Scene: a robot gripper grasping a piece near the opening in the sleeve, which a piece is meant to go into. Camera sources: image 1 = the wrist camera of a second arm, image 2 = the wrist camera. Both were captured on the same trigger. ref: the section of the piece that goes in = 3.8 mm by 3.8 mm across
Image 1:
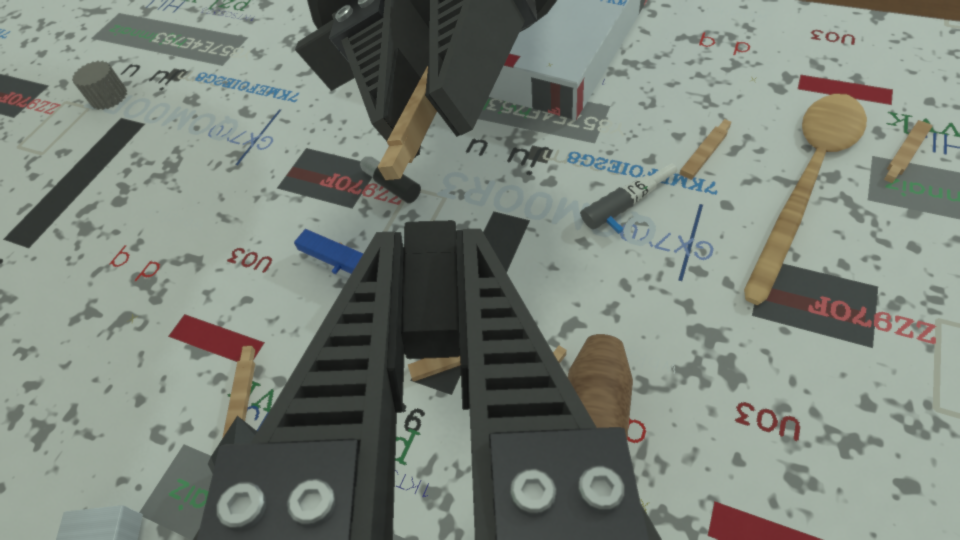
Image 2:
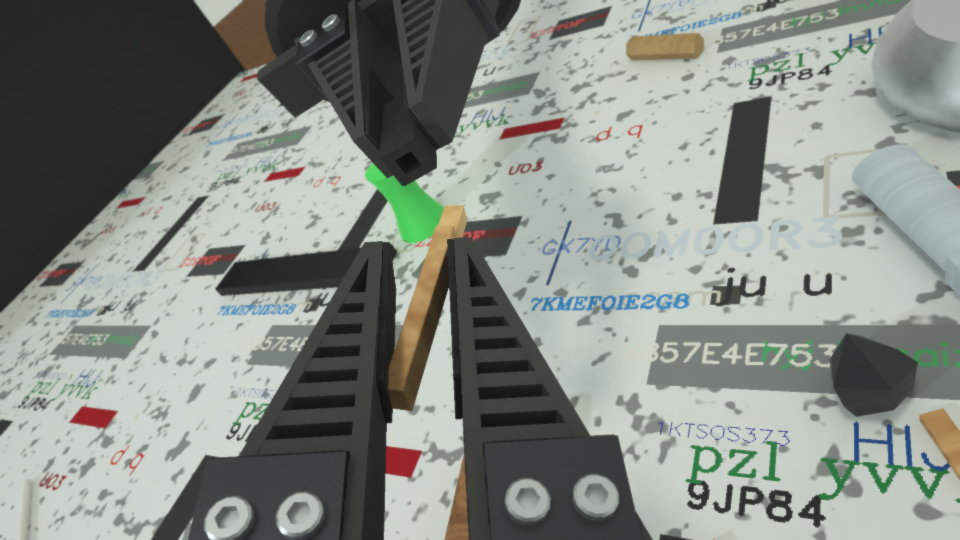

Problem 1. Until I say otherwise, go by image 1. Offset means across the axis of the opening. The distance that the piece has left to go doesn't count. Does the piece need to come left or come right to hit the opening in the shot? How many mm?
Right, 9 mm
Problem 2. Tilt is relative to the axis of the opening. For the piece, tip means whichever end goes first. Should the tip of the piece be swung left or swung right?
It should be swung right.
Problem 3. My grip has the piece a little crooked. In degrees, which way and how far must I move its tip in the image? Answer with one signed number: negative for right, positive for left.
-18°
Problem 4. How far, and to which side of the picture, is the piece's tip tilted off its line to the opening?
18° to the left
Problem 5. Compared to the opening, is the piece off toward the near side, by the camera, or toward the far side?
Toward the far side, 5 mm.
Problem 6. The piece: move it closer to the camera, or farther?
Closer
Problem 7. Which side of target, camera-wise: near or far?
Far.
